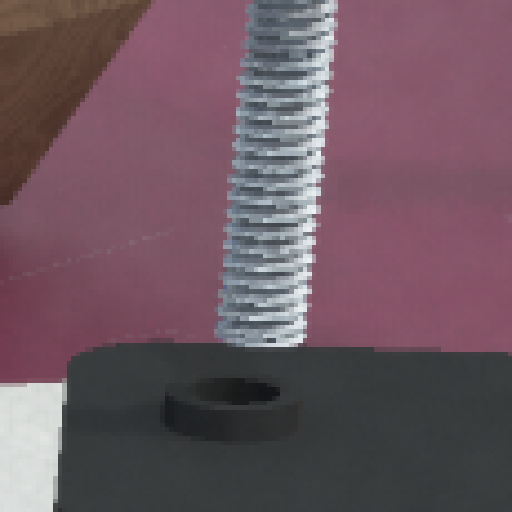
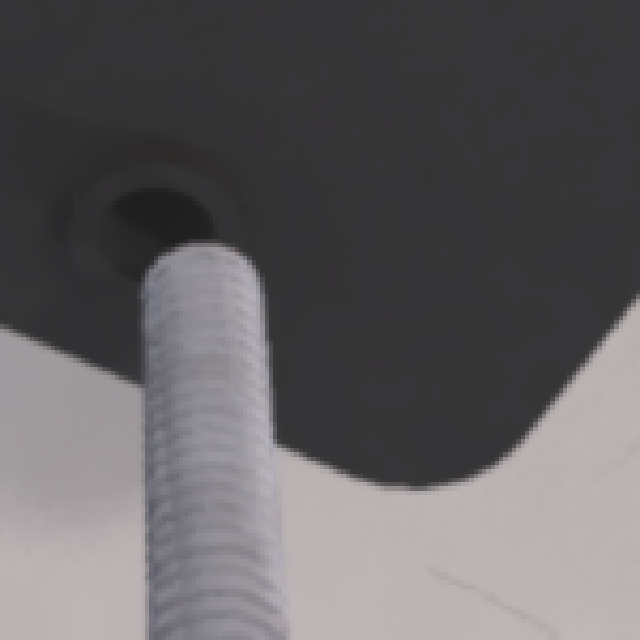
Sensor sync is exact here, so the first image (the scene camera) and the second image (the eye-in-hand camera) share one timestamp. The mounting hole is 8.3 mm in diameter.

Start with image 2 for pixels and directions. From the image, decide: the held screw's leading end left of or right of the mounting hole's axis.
Right
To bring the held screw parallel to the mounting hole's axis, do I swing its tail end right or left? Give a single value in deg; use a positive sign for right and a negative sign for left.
-3
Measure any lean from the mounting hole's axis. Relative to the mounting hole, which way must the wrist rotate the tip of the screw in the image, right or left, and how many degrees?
Right, 3 degrees
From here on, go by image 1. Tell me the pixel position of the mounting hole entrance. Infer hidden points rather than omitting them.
(233, 391)
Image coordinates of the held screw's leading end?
(259, 337)
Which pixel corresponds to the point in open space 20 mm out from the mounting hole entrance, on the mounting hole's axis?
(247, 169)
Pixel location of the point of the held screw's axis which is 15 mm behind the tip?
(276, 171)
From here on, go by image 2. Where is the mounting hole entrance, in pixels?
(156, 236)
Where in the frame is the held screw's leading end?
(201, 288)
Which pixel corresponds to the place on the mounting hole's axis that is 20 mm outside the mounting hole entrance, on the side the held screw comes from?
(145, 457)
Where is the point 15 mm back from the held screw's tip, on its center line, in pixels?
(209, 459)
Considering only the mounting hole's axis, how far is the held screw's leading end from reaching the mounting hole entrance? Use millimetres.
5.7 mm
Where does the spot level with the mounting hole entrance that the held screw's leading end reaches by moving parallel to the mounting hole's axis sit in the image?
(202, 231)
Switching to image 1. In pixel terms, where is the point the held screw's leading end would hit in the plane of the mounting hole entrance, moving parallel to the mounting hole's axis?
(255, 400)
